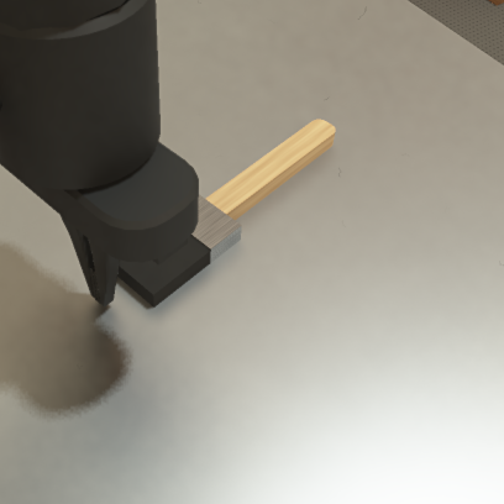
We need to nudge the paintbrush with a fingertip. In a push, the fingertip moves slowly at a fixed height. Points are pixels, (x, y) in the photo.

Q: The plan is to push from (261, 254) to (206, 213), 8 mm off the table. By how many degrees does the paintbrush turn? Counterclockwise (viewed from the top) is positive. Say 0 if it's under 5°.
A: -14
